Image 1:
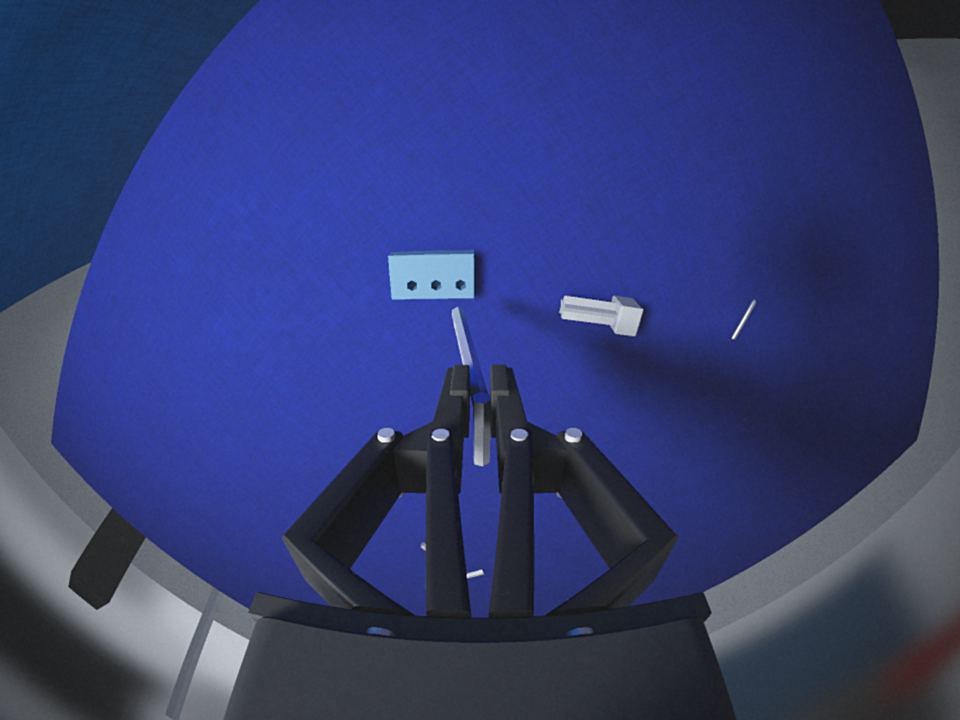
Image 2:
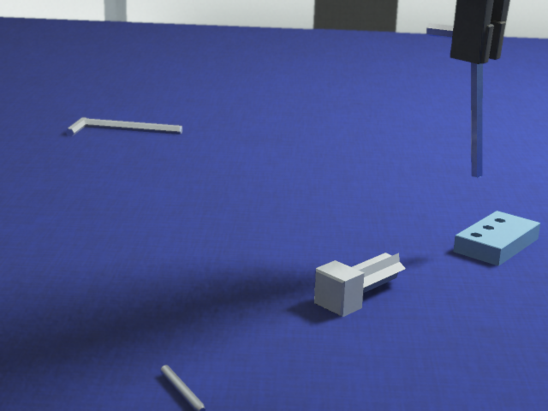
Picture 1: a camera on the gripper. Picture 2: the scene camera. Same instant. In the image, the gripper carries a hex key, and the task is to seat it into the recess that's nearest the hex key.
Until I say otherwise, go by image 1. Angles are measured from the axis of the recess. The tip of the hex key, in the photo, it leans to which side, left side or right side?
left
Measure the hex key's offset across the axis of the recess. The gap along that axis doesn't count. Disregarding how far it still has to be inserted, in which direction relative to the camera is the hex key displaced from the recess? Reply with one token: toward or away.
away
